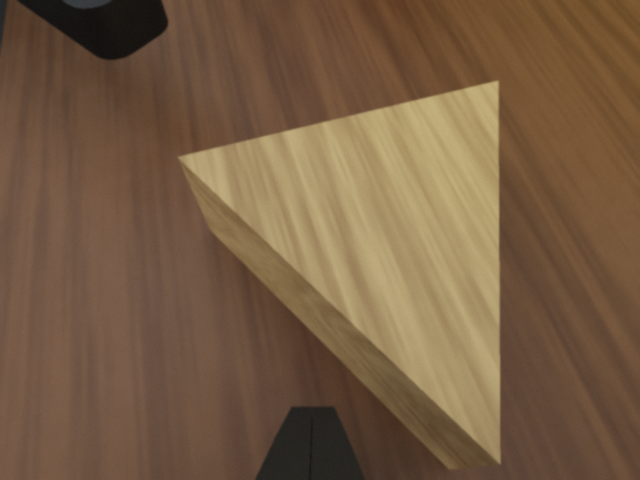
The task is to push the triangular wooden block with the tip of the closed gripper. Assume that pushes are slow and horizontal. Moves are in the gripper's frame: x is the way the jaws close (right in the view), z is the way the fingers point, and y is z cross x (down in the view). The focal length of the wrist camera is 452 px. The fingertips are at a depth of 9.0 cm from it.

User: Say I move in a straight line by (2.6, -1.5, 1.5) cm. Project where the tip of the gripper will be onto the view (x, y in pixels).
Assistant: (428, 317)

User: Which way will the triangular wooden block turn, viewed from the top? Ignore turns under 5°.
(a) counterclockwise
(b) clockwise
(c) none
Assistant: a

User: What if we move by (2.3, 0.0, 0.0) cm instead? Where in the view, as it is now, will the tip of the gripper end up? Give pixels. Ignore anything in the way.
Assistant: (428, 421)

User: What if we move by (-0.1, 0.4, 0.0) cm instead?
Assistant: (307, 440)
